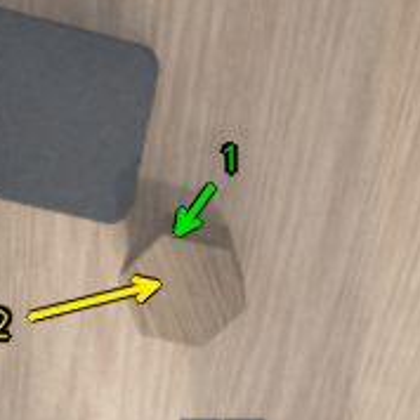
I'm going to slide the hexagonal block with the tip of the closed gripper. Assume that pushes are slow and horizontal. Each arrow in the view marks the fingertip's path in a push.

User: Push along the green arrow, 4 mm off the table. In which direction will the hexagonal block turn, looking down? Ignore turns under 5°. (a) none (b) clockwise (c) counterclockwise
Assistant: c
